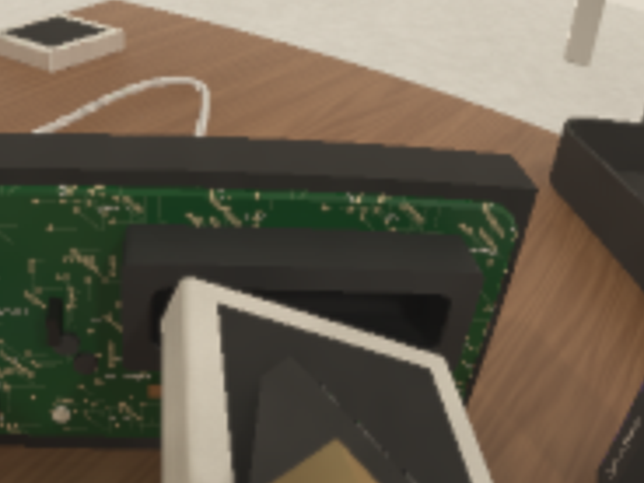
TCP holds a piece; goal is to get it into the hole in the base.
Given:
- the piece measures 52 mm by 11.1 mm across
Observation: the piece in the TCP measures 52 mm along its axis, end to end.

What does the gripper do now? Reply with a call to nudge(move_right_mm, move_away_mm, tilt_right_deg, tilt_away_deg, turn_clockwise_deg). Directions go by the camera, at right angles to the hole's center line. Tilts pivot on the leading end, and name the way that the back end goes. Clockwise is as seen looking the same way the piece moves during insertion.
nudge(-0.5, 0.2, 0, 0, -19)
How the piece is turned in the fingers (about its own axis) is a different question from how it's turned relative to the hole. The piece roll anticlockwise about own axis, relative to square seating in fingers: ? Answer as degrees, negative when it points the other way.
31
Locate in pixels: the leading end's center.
[310, 342]
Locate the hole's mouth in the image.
[303, 322]
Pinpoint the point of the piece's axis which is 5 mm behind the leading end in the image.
[315, 361]
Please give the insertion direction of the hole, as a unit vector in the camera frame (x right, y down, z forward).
[-0.04, -0.62, 0.79]
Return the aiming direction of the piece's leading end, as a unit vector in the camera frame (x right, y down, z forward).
[-0.04, -0.62, 0.79]
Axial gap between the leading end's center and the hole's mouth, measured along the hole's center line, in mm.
5.8 mm
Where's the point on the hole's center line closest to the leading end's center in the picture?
[308, 343]
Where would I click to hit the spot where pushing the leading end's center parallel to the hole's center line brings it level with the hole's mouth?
[306, 321]
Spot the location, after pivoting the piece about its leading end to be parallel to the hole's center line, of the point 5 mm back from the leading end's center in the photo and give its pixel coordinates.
[315, 361]
